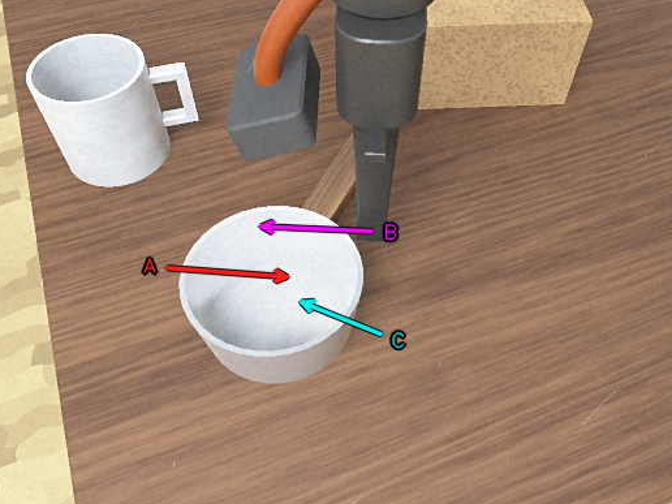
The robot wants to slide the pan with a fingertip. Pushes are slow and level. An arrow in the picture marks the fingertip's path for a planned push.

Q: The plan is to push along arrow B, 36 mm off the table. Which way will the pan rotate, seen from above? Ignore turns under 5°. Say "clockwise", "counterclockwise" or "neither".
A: counterclockwise
